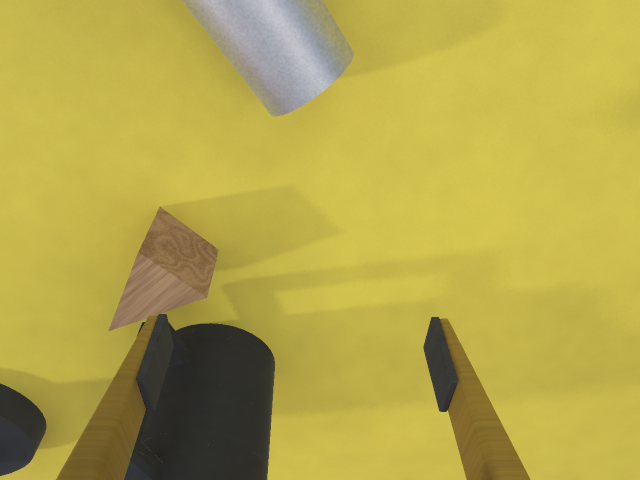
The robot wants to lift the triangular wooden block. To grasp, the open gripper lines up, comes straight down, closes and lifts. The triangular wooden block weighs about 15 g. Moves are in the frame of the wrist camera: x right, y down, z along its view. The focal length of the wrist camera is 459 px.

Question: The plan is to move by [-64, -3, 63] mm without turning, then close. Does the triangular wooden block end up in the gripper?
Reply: Yes

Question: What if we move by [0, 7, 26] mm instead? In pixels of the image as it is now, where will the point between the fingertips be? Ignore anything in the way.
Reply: [303, 336]

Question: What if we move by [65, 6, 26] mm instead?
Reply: [493, 332]

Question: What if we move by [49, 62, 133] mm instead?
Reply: [395, 392]

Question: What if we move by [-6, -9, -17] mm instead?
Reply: [274, 307]

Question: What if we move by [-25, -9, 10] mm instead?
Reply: [218, 293]

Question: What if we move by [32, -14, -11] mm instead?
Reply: [420, 286]

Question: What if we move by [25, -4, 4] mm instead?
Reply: [386, 314]

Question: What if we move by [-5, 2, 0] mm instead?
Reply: [281, 337]
